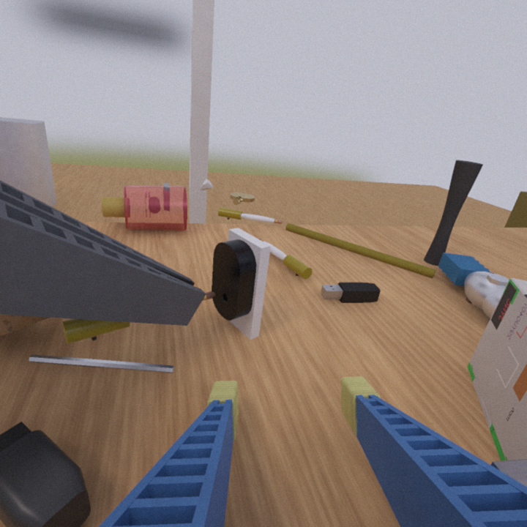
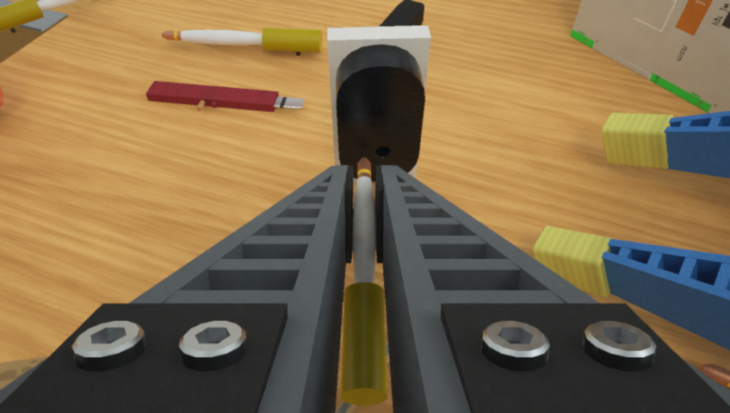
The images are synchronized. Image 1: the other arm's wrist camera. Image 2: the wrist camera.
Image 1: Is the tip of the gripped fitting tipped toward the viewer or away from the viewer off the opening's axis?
toward

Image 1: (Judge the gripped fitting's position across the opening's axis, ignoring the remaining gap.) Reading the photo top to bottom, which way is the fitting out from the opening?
Toward the top

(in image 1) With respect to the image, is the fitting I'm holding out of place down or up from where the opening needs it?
up

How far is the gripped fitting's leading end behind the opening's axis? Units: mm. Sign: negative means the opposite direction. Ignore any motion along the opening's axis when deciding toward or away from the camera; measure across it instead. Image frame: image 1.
+5

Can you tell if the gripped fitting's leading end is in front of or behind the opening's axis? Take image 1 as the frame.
behind

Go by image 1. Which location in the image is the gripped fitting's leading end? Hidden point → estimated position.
[214, 294]

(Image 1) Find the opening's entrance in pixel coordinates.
[224, 297]

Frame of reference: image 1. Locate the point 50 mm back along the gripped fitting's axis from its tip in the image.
[111, 320]

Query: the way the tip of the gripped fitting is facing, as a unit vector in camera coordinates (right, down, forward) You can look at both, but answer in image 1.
[0.80, -0.18, 0.58]

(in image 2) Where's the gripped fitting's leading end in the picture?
[364, 159]

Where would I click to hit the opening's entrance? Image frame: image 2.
[383, 152]

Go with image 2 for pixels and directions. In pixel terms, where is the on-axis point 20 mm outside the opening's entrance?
[388, 204]

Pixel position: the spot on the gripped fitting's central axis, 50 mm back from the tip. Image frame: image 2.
[364, 317]

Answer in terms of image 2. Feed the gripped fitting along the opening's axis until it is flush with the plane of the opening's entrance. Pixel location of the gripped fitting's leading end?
[363, 152]

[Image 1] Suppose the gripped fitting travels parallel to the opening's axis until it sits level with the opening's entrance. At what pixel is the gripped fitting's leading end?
[218, 292]
